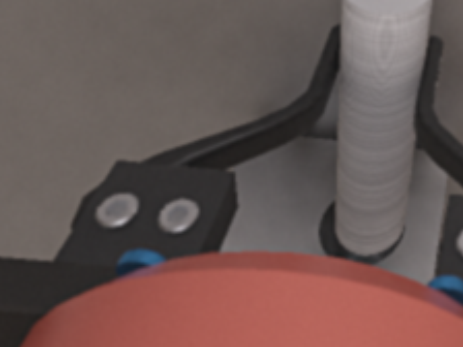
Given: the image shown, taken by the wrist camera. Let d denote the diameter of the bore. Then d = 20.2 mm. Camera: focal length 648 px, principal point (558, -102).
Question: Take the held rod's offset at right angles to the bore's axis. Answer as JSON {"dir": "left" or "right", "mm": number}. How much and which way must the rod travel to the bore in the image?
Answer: {"dir": "left", "mm": 1.8}
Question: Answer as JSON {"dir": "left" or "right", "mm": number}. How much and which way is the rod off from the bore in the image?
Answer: {"dir": "right", "mm": 1.8}
